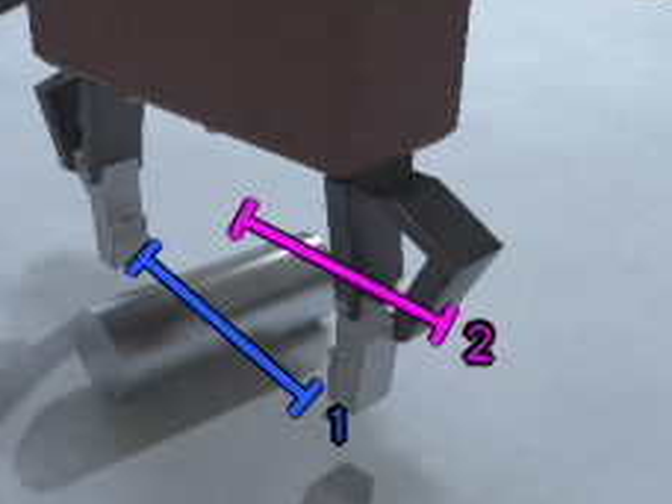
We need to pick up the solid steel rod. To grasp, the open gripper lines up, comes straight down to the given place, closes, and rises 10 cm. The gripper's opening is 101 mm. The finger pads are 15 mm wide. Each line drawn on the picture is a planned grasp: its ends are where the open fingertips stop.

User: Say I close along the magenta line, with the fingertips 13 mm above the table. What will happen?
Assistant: The fingers miss it, and close on air.
